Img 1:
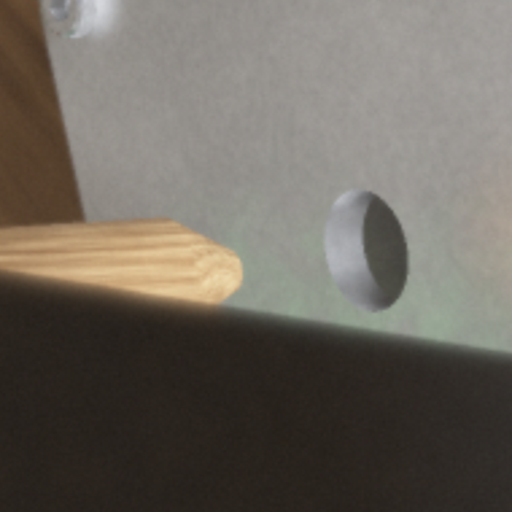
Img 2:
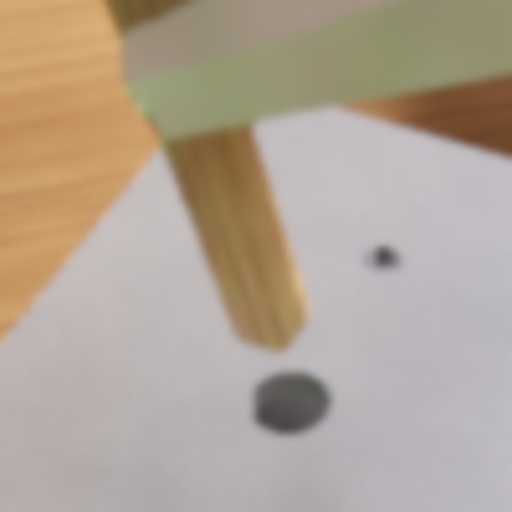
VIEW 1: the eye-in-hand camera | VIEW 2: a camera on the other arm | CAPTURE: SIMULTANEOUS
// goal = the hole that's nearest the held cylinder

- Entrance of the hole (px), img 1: (365, 250)
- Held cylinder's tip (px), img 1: (232, 270)
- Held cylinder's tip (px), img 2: (279, 341)
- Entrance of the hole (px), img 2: (290, 402)
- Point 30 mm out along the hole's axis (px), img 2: (266, 165)
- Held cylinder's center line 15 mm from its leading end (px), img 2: (243, 240)
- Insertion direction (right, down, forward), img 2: [0.01, 0.68, 0.74]
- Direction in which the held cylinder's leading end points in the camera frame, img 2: [0.13, 0.57, 0.81]
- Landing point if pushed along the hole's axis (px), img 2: (286, 410)
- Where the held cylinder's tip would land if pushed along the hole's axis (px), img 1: (355, 256)
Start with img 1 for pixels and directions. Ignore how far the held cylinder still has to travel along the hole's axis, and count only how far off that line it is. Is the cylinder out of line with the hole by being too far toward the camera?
No
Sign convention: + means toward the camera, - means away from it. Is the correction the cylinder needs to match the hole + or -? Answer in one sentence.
The correction is +.
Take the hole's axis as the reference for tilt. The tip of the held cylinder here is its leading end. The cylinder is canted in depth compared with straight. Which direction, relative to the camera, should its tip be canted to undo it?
Away from the camera
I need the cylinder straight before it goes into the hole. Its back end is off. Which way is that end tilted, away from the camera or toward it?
Away from the camera.
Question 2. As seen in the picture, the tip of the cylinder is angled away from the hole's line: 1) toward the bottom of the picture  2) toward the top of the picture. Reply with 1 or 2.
1
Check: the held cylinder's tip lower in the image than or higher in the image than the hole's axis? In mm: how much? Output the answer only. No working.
0.3 mm lower
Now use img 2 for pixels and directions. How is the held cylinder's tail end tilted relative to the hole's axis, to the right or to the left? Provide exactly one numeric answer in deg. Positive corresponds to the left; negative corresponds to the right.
7.8
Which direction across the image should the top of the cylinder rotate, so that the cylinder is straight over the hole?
Right
